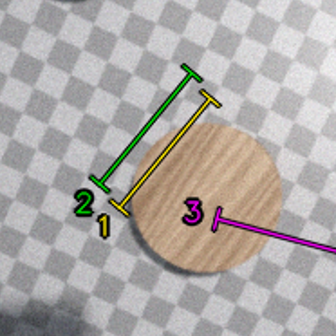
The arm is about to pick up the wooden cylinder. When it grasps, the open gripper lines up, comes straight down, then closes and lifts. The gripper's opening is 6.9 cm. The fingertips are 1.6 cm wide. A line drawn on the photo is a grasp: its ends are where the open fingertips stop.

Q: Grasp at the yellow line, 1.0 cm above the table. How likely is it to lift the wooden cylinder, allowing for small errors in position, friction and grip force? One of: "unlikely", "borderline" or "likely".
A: unlikely
